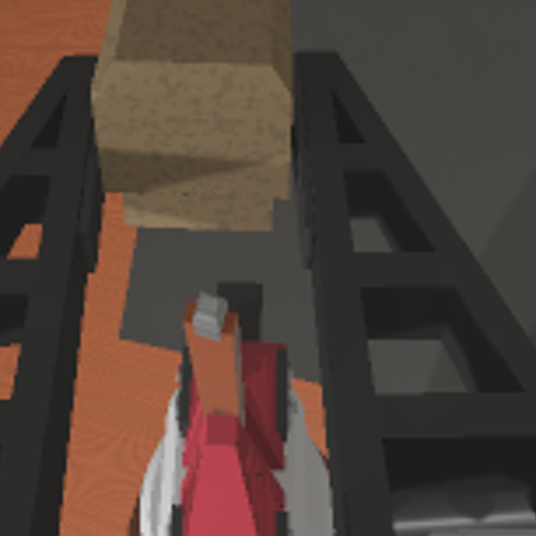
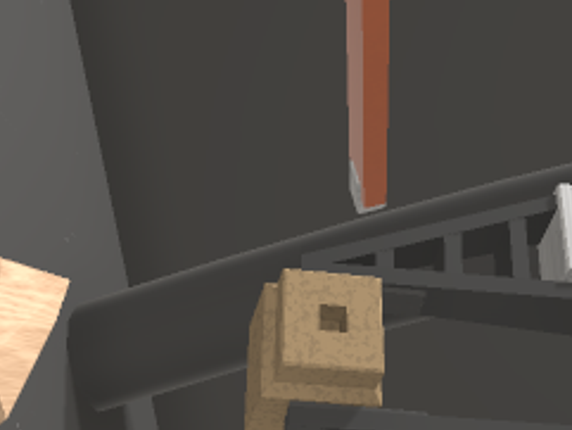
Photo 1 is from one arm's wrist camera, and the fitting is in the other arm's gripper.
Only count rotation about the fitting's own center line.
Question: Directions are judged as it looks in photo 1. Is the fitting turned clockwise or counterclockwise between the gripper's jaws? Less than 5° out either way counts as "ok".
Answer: Clockwise

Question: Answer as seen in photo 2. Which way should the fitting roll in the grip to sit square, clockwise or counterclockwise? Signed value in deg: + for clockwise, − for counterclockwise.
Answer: 14

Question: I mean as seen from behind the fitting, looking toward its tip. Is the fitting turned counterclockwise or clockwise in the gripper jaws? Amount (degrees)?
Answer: Counterclockwise, 14°

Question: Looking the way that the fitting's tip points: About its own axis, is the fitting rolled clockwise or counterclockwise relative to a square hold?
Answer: Counterclockwise

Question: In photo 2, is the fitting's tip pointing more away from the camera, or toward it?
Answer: Away
